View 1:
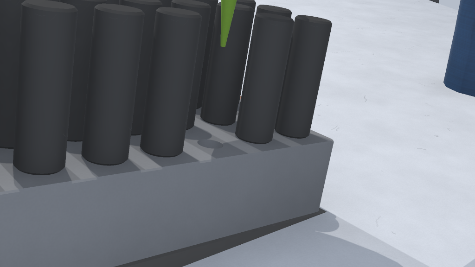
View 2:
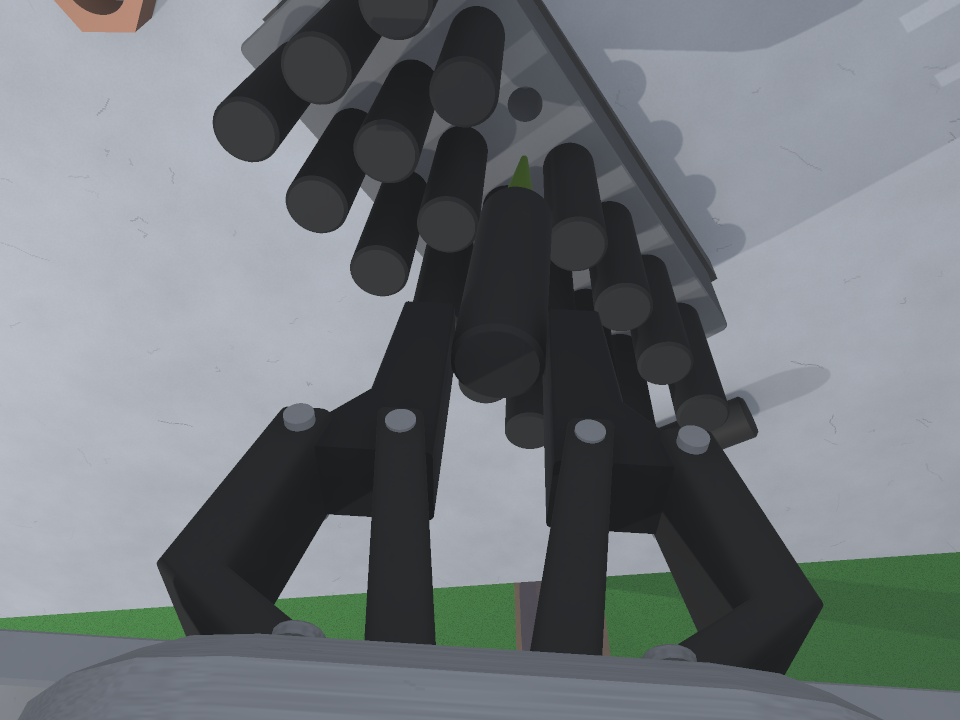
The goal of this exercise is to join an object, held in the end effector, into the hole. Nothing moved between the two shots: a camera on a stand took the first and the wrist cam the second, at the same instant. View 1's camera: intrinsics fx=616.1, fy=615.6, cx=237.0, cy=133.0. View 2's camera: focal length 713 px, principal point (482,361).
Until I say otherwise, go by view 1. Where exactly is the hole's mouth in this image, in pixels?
(210,143)
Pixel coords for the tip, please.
(222,46)
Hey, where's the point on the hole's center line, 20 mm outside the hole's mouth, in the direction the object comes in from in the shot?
(217,100)
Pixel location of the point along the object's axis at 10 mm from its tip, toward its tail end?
(225,22)
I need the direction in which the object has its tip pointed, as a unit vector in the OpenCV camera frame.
[-0.14, 0.96, 0.26]
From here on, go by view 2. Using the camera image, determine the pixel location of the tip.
(524,158)
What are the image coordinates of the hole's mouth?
(525,104)
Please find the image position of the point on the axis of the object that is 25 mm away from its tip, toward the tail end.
(519,197)
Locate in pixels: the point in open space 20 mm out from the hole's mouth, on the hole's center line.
(524,125)
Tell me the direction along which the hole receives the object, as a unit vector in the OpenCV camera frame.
[0.05, -0.61, 0.79]
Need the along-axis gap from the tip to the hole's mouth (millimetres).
44
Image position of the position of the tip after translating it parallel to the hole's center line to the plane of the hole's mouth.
(524,107)
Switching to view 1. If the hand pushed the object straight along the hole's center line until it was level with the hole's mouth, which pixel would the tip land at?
(207,143)
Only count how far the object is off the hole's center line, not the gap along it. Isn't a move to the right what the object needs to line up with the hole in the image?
Yes
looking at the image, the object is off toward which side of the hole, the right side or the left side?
the left side
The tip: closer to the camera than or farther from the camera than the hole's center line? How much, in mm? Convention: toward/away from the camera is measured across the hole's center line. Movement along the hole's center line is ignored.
0 mm
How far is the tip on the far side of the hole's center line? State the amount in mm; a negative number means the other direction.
0
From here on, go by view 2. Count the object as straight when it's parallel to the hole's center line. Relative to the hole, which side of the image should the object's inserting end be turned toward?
Left
